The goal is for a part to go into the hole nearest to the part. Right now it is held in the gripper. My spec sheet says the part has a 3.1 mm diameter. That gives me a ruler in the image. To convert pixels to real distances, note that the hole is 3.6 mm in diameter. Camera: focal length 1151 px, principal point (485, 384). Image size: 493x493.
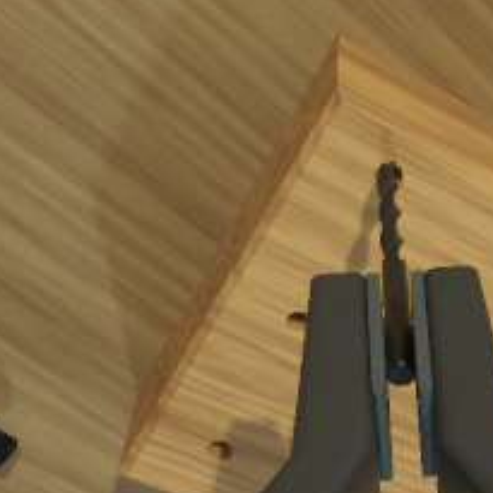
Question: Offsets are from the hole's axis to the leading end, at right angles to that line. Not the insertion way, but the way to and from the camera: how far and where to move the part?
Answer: 1 mm farther from the camera
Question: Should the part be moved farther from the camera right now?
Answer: Yes
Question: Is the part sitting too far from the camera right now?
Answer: No
